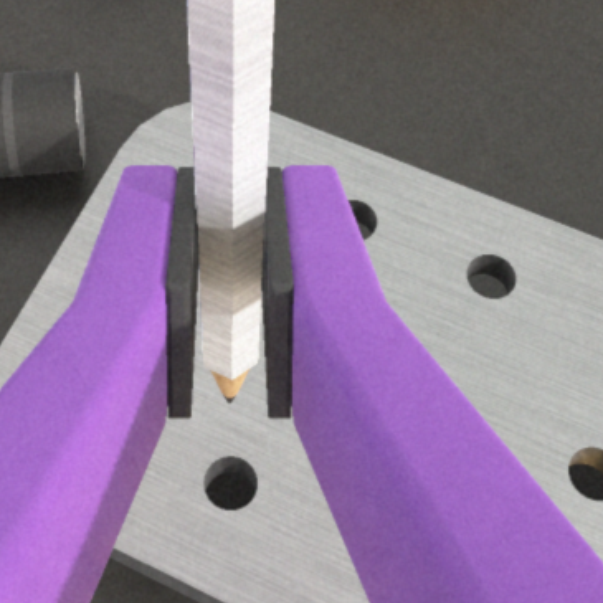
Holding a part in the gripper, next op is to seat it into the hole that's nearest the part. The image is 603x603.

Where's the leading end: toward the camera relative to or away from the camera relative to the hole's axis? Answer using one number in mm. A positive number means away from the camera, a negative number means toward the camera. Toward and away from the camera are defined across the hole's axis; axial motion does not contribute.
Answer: 0
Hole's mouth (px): (230, 483)
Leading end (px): (229, 401)
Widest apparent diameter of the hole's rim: 55 px
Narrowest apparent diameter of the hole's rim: 54 px
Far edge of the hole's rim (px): (230, 456)
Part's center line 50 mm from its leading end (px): (229, 219)
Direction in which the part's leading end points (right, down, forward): [0.00, 0.58, 0.81]
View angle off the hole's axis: 17 degrees
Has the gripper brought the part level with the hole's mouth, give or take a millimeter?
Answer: No
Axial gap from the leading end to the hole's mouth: 33 mm
